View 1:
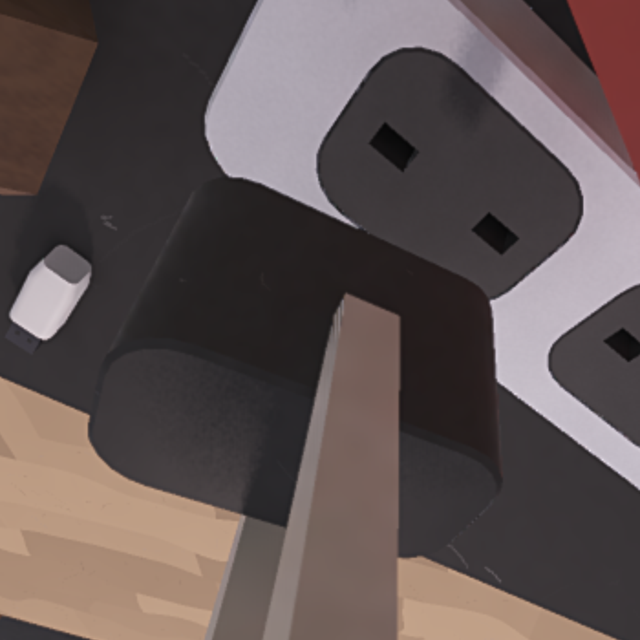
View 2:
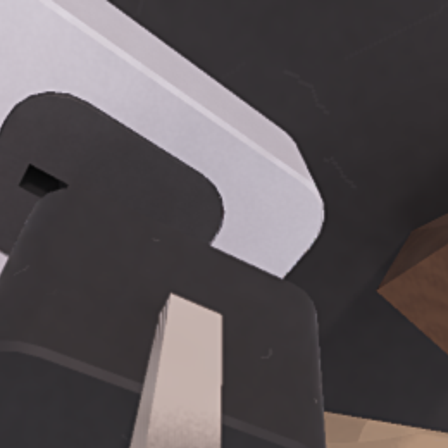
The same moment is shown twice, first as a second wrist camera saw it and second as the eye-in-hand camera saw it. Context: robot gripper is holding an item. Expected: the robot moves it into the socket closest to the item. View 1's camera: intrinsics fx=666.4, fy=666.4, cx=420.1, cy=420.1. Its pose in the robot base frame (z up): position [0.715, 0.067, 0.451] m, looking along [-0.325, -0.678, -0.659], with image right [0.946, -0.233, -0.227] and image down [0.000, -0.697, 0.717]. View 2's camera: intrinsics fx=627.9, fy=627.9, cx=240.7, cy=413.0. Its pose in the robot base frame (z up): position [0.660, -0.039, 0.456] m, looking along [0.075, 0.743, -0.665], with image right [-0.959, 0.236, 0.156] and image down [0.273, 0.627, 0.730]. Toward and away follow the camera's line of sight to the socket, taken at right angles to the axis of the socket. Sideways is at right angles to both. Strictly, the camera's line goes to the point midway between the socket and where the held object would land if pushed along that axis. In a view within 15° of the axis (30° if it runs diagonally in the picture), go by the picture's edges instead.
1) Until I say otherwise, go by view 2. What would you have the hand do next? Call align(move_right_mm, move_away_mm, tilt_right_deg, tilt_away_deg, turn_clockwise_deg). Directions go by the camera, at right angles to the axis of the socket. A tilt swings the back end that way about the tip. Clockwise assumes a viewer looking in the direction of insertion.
align(-13.0, 2.3, 11, 0, 10)
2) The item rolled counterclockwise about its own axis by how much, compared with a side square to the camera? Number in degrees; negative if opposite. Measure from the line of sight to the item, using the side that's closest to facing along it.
-14
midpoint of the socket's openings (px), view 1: (446, 192)
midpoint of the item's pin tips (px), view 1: (347, 235)
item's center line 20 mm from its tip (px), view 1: (331, 315)
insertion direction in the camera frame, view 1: [0.23, -0.72, 0.66]
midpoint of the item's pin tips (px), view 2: (179, 241)
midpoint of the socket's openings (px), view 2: (101, 216)
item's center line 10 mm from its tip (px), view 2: (172, 277)
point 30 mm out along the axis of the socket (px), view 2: (102, 320)
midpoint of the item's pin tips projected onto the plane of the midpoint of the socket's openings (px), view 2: (172, 201)
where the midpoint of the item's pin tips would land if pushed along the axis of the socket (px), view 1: (370, 193)
